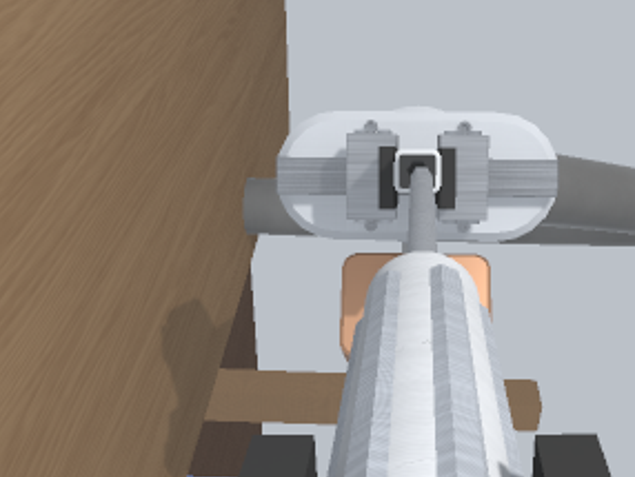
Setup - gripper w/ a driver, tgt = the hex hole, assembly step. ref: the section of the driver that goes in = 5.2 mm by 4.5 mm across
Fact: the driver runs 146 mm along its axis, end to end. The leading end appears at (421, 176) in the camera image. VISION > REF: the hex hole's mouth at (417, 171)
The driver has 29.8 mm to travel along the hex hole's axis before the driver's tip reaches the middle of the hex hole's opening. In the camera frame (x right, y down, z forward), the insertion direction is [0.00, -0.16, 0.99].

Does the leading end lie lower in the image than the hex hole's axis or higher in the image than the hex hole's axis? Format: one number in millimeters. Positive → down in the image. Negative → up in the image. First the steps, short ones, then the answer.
Leading end at (421, 176), hex hole at (417, 171)
Gap along the axis ≈ 29.8 mm
Pushed straight in, it lands at (421, 175)
Its miss has a component of 4.2 px down in the image
Scale that way ≈ 3.66 px/mm
Offset = 4.2 / 3.66 = 1.1 mm
So: 1.1
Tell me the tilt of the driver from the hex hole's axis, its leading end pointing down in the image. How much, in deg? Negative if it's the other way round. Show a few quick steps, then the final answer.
Leading end at (421, 176)
50 mm back along its center line: (422, 238)
If it were straight, that would be at (422, 178)
The difference has a component of 60.7 px down in the image
At about 5.6 px/mm, that's 60.7 / 5.6 = 10.8 mm
Its tail end leans asin(10.8 / 50) = 12° that way, so its leading end points up in the image
So: -12
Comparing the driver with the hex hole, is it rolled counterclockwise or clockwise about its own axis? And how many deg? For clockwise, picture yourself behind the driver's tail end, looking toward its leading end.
Unclear from this view: somewhere between 22° clockwise and 6° counterclockwise. A closer look or another angle would help.
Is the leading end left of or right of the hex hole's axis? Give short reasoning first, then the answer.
Leading end at (421, 176), hex hole at (417, 171)
Gap along the axis ≈ 29.8 mm
Pushed straight in, it lands at (421, 175)
Its miss has a component of 3.5 px right
Scale that way ≈ 3.62 px/mm
Offset = 3.5 / 3.62 = 1.0 mm
So: right
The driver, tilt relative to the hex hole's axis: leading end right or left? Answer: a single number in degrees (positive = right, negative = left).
0
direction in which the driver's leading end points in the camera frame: [0.00, -0.37, 0.93]
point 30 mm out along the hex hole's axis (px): (417, 171)
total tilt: 13°
